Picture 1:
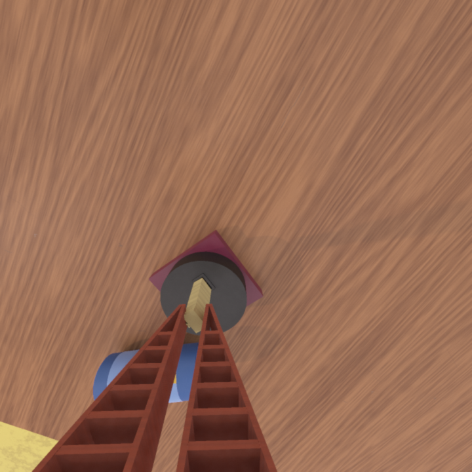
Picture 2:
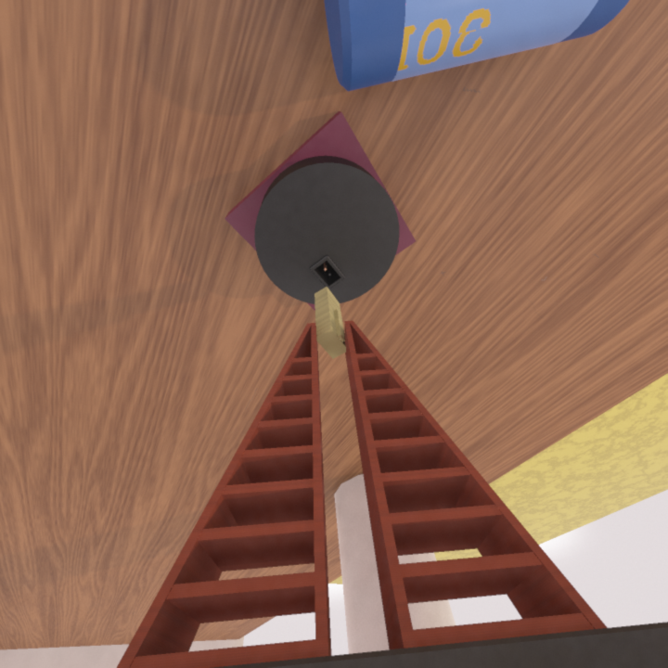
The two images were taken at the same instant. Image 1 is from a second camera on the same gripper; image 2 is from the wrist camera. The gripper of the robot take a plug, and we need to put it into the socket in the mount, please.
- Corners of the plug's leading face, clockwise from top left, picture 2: (314, 293), (326, 286), (339, 303), (327, 309)
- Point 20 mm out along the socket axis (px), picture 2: (332, 300)
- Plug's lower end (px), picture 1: (202, 285)
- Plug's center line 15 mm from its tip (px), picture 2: (329, 320)
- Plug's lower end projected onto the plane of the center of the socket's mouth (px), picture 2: (325, 285)
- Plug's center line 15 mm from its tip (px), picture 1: (199, 302)
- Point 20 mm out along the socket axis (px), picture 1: (197, 305)
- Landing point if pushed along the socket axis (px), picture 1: (205, 277)
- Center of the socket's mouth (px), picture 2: (327, 273)

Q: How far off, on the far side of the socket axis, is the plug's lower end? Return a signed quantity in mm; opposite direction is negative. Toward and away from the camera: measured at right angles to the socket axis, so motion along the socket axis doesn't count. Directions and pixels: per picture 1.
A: -5.5

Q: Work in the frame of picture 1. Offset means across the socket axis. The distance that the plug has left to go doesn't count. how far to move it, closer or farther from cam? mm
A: farther, 5.5 mm
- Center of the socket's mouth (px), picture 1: (203, 285)

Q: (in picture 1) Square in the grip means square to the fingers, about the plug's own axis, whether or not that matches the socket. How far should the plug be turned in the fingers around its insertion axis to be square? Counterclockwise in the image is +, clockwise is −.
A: -31°

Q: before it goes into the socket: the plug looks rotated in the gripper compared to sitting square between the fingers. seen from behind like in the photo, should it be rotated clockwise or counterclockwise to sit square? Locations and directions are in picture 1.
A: clockwise

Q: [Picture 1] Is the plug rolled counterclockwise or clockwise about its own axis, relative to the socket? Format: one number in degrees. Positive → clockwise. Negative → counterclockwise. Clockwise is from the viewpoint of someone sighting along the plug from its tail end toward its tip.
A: 4
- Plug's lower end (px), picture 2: (327, 298)
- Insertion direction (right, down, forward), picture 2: [-0.09, -0.62, 0.78]

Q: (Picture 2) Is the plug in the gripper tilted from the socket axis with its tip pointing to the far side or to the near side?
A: Far side
